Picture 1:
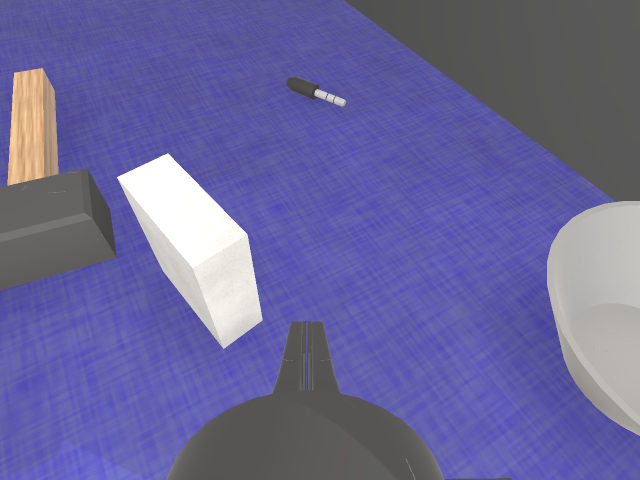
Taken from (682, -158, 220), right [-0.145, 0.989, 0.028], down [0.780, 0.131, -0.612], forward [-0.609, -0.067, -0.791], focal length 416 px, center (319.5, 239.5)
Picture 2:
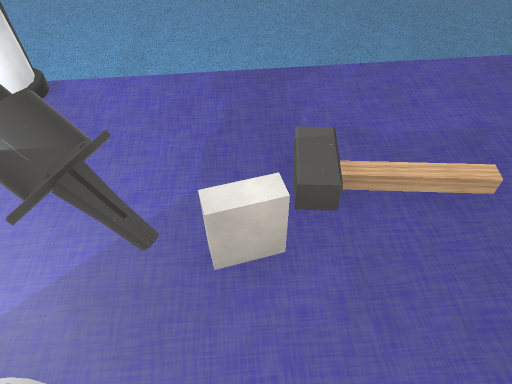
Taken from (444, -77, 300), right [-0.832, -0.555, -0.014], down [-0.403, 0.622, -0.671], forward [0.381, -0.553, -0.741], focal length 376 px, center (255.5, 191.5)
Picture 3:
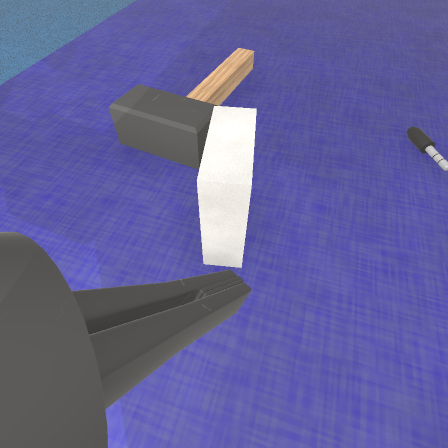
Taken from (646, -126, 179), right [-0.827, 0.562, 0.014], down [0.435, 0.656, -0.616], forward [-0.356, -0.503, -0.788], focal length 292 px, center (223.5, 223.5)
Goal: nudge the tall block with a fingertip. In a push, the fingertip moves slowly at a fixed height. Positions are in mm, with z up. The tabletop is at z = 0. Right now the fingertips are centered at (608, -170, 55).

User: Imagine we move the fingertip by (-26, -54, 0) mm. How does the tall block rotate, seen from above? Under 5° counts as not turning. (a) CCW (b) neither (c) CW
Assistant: c

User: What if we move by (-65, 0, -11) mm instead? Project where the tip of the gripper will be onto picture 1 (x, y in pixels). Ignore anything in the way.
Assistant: (326, 235)

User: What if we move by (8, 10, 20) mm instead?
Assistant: (329, 339)

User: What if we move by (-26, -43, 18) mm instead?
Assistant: (219, 248)

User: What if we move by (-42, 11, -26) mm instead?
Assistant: (340, 287)
